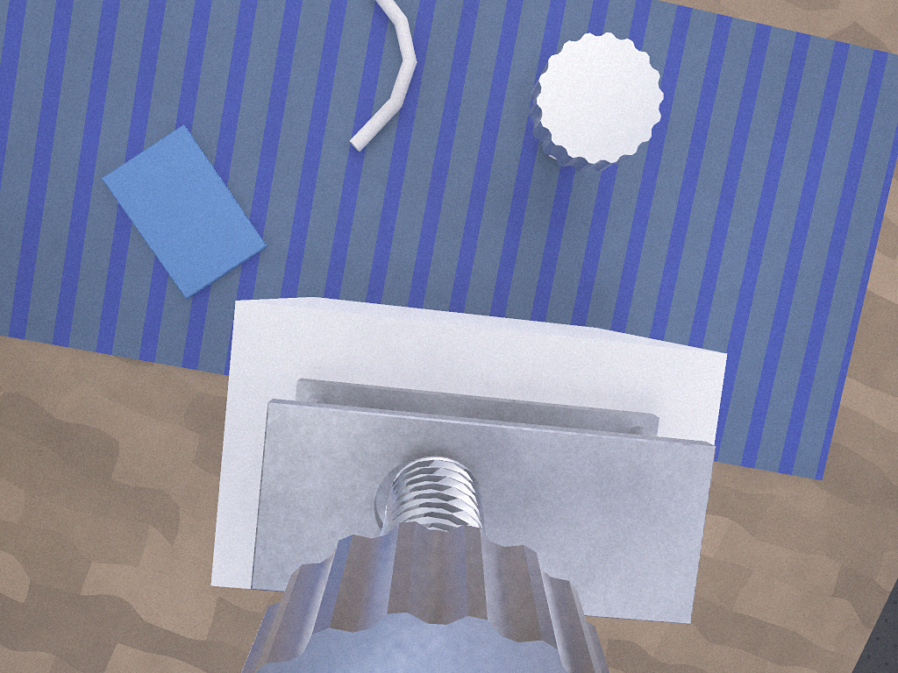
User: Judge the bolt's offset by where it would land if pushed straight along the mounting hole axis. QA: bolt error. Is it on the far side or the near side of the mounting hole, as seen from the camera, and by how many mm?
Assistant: Near side, 3 mm

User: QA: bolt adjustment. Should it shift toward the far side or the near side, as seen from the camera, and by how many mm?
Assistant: Far side, 3 mm

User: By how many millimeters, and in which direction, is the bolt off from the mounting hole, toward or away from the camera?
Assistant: 3 mm toward the camera

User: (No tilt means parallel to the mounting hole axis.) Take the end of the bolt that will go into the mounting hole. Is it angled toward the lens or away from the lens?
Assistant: Toward the lens

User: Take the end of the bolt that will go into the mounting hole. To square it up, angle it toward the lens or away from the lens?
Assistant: Away from the lens

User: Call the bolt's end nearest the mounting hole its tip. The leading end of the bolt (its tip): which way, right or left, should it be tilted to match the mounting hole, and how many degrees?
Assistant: Left, 4°

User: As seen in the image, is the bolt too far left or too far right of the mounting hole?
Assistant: Too far right

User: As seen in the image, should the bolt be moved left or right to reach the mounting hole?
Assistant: Left
